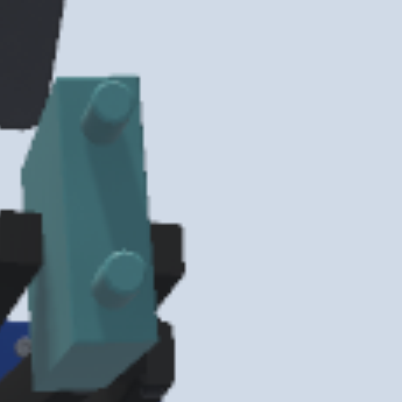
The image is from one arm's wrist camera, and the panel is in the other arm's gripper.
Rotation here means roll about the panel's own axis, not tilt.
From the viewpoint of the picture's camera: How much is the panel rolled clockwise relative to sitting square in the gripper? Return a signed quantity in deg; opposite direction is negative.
-5

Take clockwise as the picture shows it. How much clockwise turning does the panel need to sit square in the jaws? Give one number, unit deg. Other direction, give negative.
5
